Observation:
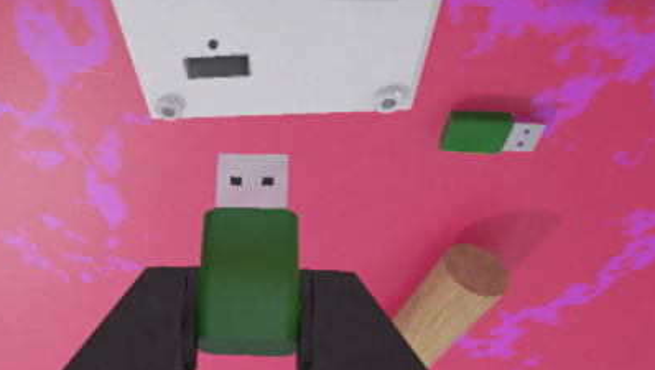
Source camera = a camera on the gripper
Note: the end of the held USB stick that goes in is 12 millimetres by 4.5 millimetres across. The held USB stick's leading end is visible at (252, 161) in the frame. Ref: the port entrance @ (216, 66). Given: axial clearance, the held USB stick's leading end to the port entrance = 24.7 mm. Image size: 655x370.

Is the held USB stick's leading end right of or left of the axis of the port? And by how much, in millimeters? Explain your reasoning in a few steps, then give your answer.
Tip at (252, 161), port at (216, 66)
Gap along the axis ≈ 24.7 mm
Pushed straight in, it lands at (259, 53)
Its miss has a component of 41.4 px right
Scale that way ≈ 5.19 px/mm
Offset = 41.4 / 5.19 = 8.0 mm
Final answer: 8.0 mm right

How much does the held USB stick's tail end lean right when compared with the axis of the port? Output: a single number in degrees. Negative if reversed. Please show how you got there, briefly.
Tip at (252, 161)
30 mm back along its center line: (247, 321)
If it were straight, that would be at (242, 323)
The difference has a component of 5.1 px right
At about 6.52 px/mm, that's 5.1 / 6.52 = 0.8 mm
Its tail end leans asin(0.8 / 30) = 2° that way, so its tip points left
Final answer: 2

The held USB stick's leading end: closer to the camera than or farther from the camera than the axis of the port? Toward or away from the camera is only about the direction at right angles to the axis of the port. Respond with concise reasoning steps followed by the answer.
Tip at (252, 161), port at (216, 66)
Gap along the axis ≈ 24.7 mm
Pushed straight in, it lands at (259, 53)
Its miss has a component of 16.8 px closer to the camera
Scale that way ≈ 4.15 px/mm
Offset = 16.8 / 4.15 = 4.0 mm
Final answer: Closer

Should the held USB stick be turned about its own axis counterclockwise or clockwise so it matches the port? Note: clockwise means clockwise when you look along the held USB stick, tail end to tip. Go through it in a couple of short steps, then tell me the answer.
Across its tip, its midline runs from (217, 161) to (287, 162)
Matched to the port, that would run from (218, 163) to (287, 160)
So it's rolled about 5° clockwise
Final answer: Counterclockwise

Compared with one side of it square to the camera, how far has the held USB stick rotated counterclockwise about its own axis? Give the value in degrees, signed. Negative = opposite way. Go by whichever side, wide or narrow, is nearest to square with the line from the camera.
0
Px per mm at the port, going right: 5.1
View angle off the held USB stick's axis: 51 degrees
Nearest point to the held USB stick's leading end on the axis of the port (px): (206, 172)
